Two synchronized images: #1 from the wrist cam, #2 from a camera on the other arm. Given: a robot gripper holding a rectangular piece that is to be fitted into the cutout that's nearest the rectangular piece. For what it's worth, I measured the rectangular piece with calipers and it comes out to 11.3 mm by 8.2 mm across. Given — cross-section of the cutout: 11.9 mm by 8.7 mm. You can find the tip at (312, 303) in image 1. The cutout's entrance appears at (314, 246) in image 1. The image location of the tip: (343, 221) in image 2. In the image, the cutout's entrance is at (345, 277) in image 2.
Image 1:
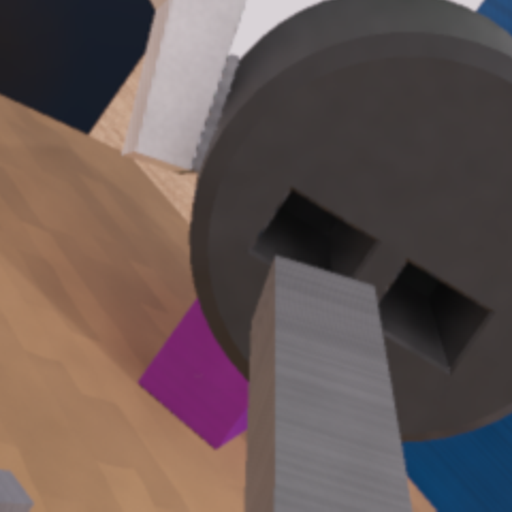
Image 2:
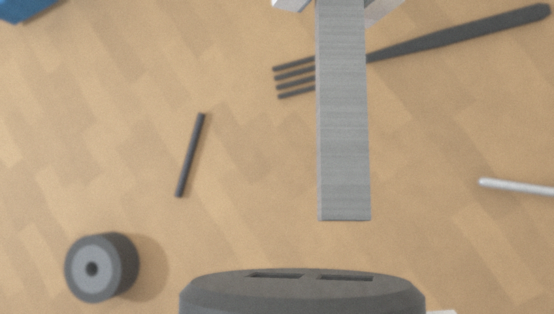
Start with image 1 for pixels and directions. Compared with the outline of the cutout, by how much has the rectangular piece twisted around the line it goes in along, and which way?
Anticlockwise, 14°.

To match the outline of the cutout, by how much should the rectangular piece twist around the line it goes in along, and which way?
Clockwise, 14°.

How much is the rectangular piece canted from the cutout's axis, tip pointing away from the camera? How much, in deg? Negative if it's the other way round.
-1
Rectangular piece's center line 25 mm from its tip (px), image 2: (340, 118)
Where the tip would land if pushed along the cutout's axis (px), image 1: (308, 260)
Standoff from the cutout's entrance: 13 mm
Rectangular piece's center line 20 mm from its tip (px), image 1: (318, 392)
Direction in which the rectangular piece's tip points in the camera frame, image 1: [-0.01, -0.21, 0.98]
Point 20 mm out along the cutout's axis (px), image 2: (343, 189)
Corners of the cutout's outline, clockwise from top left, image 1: (292, 190), (376, 242), (335, 301), (251, 250)
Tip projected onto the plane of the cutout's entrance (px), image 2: (344, 276)
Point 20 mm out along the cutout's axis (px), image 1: (321, 316)
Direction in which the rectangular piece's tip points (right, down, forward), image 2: [0.00, 0.98, -0.18]
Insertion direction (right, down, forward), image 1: [-0.02, -0.18, 0.98]

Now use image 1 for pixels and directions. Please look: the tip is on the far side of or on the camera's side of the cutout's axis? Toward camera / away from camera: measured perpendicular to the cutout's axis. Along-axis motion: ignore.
Far side
